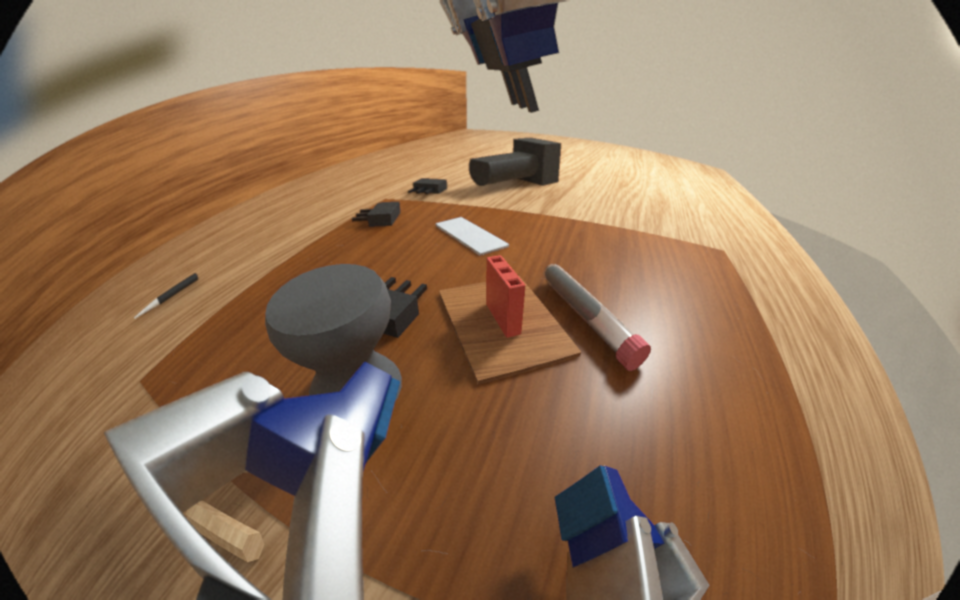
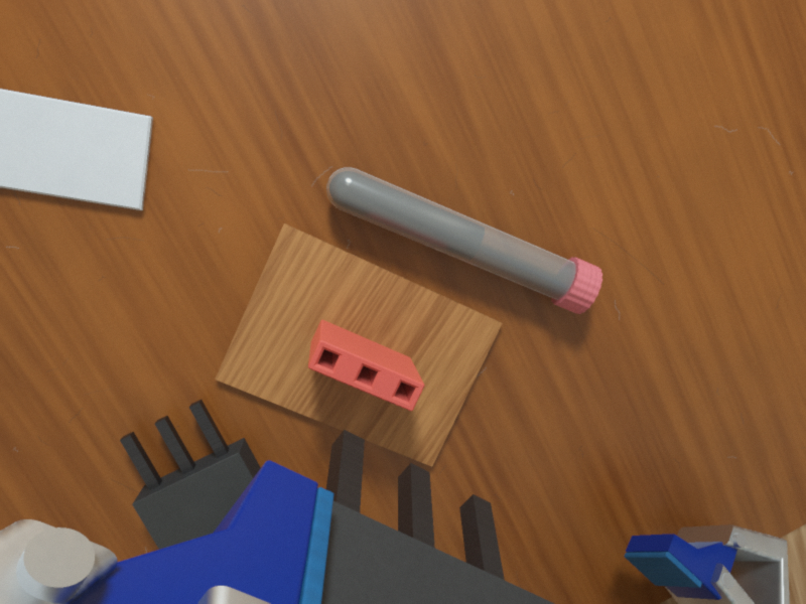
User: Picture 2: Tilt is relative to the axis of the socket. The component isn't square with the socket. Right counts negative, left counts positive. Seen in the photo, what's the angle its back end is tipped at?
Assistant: 10°
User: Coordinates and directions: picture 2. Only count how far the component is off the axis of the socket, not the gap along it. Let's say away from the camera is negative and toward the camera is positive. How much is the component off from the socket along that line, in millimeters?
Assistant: +6.3 mm
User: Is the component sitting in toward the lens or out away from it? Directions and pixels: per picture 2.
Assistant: in
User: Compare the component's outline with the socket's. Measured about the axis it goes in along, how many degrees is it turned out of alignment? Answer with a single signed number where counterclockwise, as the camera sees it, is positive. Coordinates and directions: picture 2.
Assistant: -7 degrees
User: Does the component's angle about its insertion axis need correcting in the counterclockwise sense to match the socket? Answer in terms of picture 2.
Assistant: Yes.
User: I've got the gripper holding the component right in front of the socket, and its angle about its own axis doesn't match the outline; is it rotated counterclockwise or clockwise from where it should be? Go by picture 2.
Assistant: It's rotated 7° clockwise from where it should be.
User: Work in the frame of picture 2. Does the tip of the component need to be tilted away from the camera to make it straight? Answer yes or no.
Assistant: yes
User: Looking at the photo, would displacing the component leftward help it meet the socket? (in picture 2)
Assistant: Yes
